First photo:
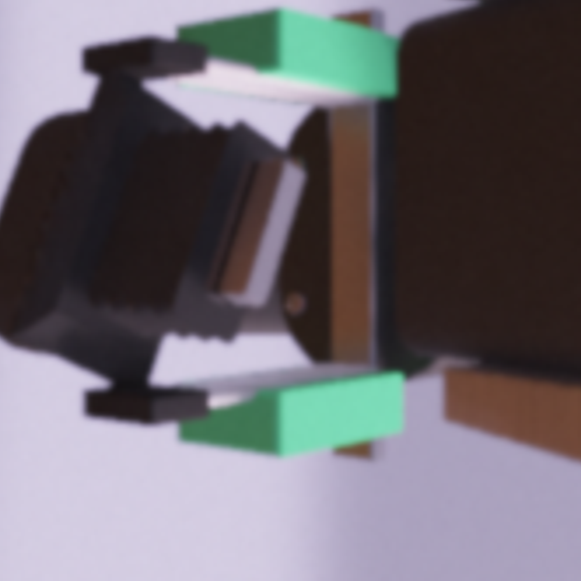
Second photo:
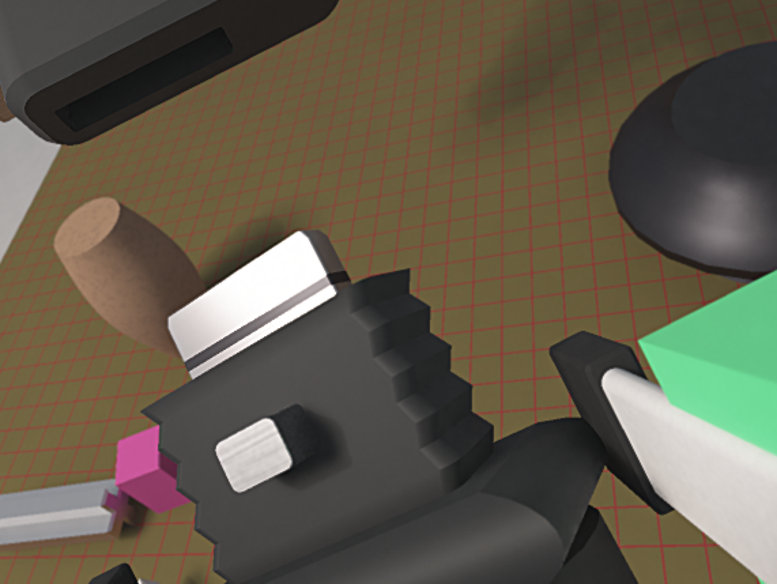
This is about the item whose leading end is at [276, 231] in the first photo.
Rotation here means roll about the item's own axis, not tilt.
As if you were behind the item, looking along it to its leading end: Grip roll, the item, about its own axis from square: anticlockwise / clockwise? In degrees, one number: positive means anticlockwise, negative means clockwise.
23.5
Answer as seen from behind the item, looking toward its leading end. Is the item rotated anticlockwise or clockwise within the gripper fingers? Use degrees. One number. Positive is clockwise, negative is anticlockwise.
-23.5
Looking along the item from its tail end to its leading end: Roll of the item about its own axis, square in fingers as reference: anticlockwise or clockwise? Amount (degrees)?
23.5° anticlockwise
